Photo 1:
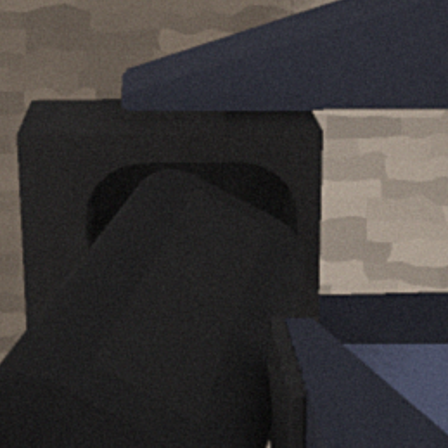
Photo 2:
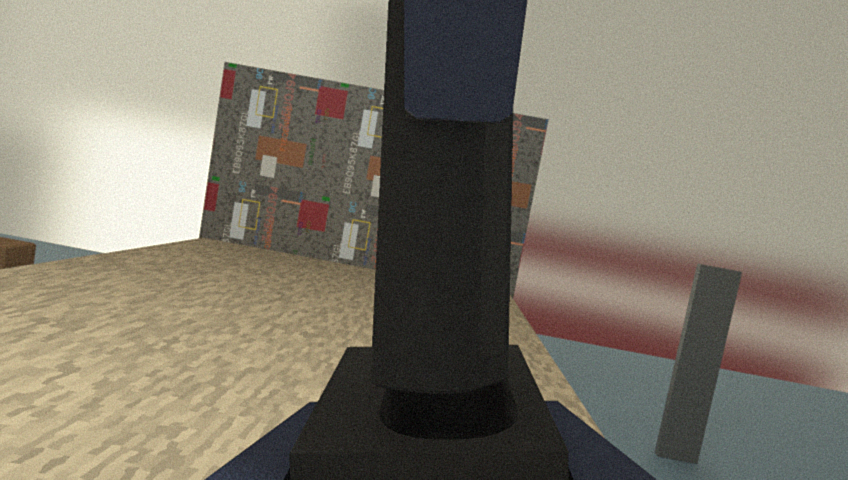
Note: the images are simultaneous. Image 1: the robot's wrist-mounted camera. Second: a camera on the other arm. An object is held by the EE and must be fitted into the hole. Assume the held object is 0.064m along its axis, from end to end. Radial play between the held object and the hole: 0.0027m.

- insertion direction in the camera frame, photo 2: [0.02, 0.99, 0.12]
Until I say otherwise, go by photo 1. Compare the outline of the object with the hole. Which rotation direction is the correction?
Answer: Counterclockwise
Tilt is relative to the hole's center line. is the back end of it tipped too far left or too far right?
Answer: left
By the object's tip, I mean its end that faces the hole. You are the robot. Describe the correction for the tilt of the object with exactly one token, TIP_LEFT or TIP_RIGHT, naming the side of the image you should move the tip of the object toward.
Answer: TIP_LEFT
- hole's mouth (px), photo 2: (447, 393)
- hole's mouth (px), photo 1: (191, 227)
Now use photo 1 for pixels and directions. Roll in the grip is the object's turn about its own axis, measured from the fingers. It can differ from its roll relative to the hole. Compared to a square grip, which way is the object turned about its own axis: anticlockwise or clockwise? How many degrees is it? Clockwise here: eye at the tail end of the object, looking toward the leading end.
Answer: clockwise, 25°
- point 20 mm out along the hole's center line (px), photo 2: (445, 282)
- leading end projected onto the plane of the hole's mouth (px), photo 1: (211, 231)
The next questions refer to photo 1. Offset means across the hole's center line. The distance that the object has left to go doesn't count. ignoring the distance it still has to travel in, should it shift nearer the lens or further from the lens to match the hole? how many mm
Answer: nearer the lens, 1.1 mm
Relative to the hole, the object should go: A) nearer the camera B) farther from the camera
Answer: A
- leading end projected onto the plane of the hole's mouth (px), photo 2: (443, 400)
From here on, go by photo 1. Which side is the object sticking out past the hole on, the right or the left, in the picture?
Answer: right
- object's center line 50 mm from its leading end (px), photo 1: (134, 409)
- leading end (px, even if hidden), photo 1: (213, 241)
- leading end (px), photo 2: (443, 380)
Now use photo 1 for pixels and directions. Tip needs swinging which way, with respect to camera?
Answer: Toward the camera.
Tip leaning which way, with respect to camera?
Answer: Away from the camera.
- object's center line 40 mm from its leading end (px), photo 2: (450, 152)
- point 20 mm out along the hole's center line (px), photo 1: (196, 286)
